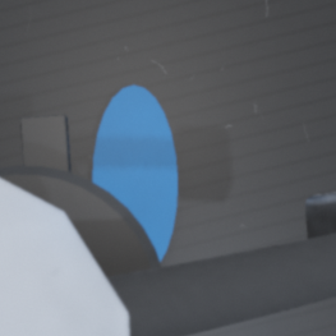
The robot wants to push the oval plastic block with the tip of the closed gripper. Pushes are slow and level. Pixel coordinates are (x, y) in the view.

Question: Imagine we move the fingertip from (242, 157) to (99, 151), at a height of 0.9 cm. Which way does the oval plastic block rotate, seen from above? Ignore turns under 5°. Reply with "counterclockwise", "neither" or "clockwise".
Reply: counterclockwise
